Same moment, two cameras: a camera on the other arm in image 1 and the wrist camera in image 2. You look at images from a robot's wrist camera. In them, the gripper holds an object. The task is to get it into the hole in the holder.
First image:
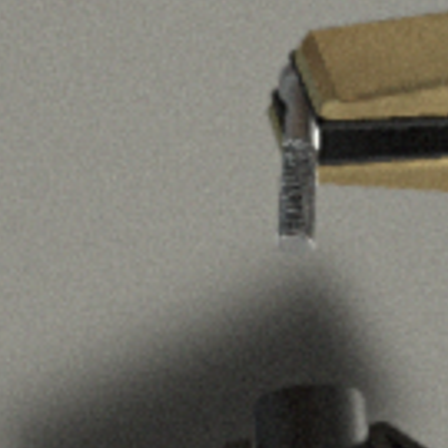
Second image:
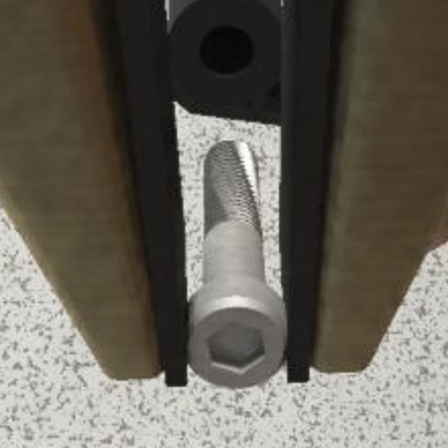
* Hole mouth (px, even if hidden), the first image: (309, 404)
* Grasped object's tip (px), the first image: (294, 245)
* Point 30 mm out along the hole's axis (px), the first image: (293, 217)
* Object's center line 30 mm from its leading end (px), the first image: (303, 103)
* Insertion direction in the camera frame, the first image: [0.07, 0.79, -0.61]
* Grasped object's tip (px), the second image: (230, 162)
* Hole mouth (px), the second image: (226, 52)
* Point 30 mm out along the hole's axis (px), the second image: (231, 187)
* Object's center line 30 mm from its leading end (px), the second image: (234, 303)
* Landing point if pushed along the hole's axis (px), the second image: (226, 53)
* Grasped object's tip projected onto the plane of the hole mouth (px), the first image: (307, 404)
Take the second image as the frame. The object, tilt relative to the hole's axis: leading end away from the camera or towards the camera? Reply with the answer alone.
Away
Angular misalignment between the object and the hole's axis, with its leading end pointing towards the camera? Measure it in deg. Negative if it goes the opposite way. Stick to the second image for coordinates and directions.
-7.7
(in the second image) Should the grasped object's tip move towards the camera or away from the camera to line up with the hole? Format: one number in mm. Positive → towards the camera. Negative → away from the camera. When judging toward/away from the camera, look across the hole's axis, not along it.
0.2
